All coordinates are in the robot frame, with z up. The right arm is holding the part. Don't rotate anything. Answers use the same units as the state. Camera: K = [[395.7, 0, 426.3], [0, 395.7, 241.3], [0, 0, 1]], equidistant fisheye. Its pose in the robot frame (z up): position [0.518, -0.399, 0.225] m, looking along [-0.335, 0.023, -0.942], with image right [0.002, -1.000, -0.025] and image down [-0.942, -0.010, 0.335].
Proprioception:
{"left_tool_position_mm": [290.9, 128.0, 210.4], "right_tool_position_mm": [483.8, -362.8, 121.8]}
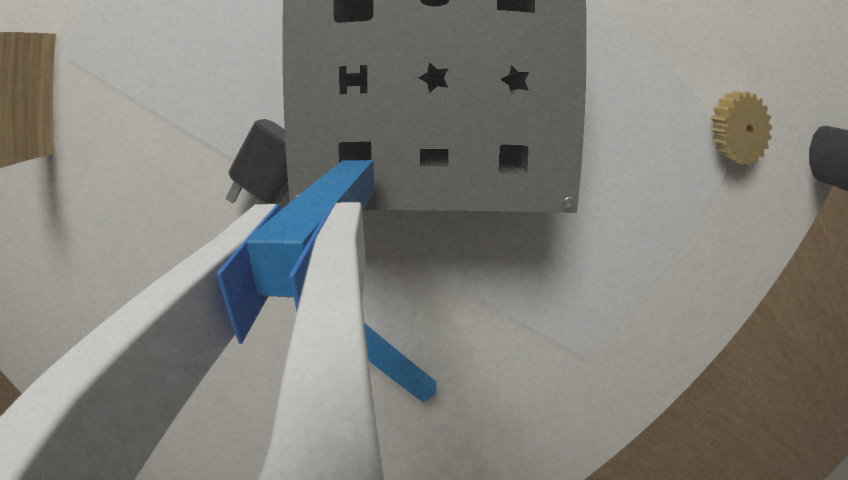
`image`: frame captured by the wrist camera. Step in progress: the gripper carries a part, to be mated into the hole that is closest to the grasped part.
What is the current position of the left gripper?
[290.9, 128.0, 210.4]

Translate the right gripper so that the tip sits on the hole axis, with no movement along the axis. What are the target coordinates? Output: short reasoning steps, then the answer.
Now at [483.8, -362.8, 121.8]
Move by [6.8, 3.3, 0.0]
x: 483.8 + 6.8 = 490.6
y: -362.8 + 3.3 = -359.5
z: 121.8 + 0.0 = 121.8
Answer: [490.6, -359.5, 121.8]

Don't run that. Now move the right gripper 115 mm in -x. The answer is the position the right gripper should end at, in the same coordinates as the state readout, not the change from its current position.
[368.8, -362.8, 121.8]
